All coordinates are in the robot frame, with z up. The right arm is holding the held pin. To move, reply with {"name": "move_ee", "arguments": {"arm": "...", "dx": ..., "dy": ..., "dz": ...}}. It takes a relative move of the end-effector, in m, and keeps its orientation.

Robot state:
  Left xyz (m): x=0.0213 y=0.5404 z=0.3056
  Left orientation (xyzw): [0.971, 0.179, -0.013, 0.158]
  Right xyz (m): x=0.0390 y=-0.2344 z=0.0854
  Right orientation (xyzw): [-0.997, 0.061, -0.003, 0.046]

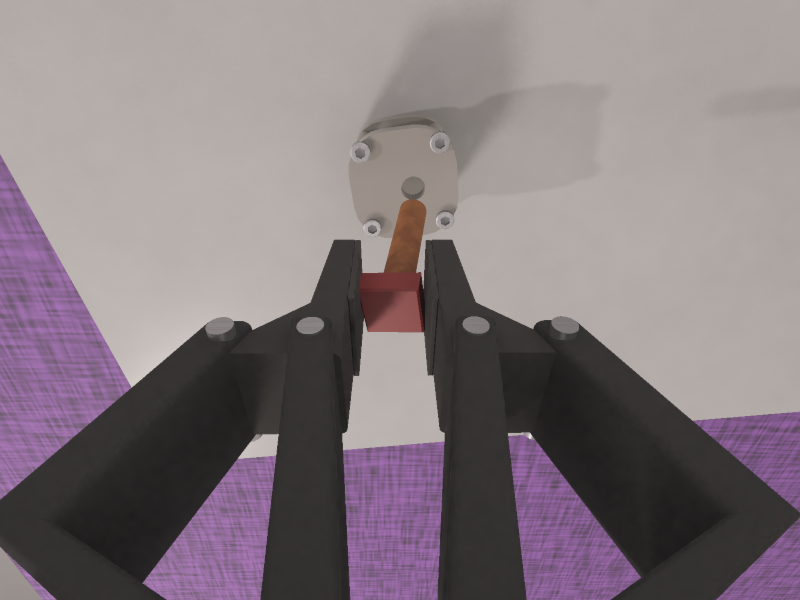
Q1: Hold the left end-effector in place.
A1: {"name": "move_ee", "arguments": {"arm": "left", "dx": 0.0000, "dy": 0.0000, "dz": 0.0000}}
